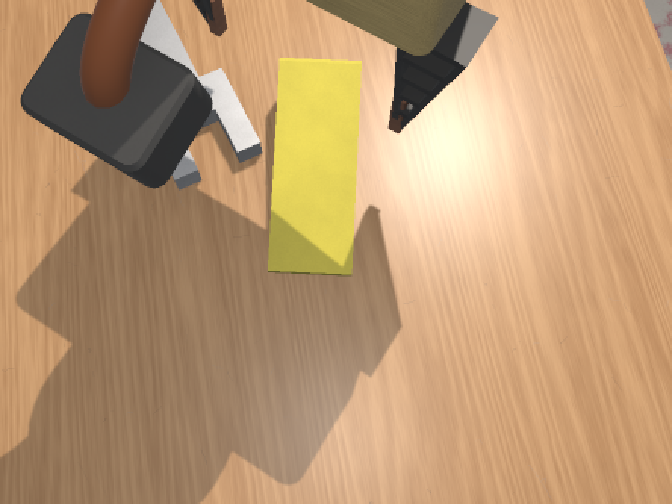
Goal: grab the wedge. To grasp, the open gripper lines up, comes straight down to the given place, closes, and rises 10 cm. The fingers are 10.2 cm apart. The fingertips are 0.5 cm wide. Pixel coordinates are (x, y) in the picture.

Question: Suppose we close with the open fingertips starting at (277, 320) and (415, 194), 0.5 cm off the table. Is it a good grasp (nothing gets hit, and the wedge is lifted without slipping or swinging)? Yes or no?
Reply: No
